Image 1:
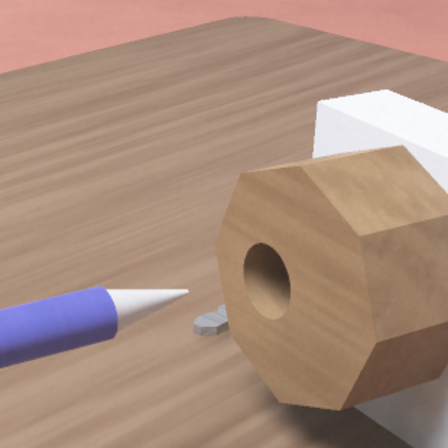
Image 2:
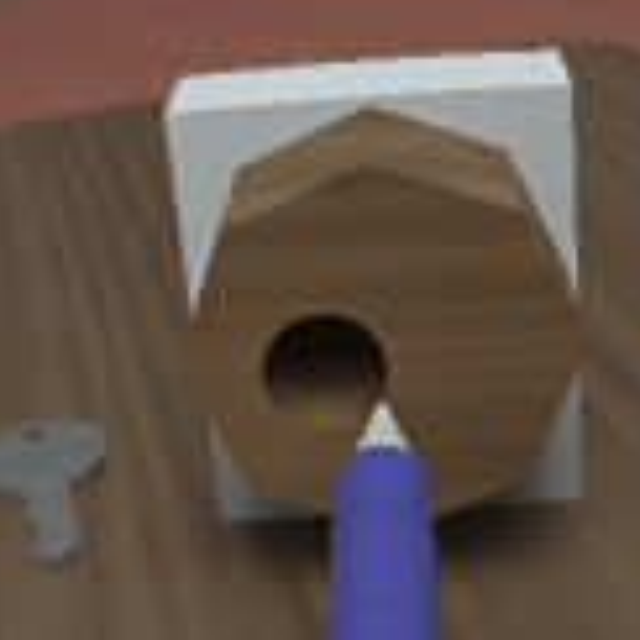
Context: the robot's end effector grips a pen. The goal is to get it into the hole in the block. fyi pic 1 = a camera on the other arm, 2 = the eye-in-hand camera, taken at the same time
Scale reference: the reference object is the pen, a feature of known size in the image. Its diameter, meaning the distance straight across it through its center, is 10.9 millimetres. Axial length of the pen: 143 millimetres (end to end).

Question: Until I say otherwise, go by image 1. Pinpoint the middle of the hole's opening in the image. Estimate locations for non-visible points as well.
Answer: (266, 281)

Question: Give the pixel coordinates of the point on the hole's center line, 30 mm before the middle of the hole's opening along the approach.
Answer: (153, 309)

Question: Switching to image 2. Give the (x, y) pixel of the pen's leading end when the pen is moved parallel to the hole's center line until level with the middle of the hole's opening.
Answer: (382, 319)

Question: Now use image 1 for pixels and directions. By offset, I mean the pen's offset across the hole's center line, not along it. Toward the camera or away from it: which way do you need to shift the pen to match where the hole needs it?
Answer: Away

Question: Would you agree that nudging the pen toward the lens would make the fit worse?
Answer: Yes

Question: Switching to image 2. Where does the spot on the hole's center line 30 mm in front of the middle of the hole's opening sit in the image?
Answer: (317, 474)

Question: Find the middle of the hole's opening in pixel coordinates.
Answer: (324, 371)

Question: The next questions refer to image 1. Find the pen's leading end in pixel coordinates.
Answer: (187, 292)

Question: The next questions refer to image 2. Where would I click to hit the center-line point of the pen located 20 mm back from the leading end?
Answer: (382, 487)

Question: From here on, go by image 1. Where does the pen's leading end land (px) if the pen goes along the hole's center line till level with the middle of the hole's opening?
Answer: (292, 265)

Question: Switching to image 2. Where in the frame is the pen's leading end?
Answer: (382, 408)
